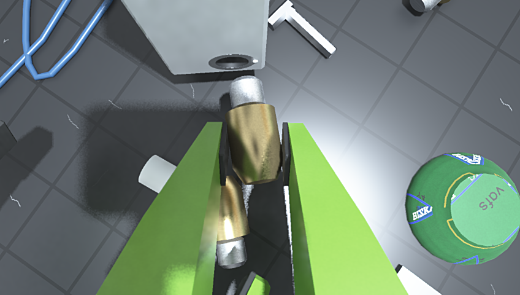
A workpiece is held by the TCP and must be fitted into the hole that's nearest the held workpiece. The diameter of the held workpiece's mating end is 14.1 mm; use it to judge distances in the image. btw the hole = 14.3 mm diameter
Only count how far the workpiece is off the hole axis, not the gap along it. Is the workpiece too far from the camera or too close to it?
Too close to the camera, by 2.6 mm.
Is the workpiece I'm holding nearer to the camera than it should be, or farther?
It's nearer than it should be.
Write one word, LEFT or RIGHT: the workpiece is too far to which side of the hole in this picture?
RIGHT
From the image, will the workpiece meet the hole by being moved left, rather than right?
Yes
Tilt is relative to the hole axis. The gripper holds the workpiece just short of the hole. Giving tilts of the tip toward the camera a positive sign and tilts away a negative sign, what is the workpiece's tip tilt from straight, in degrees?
-4°
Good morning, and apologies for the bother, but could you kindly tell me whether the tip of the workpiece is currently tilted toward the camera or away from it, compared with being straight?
Away
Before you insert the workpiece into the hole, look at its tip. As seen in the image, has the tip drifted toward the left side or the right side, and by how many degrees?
The left side, 5 degrees
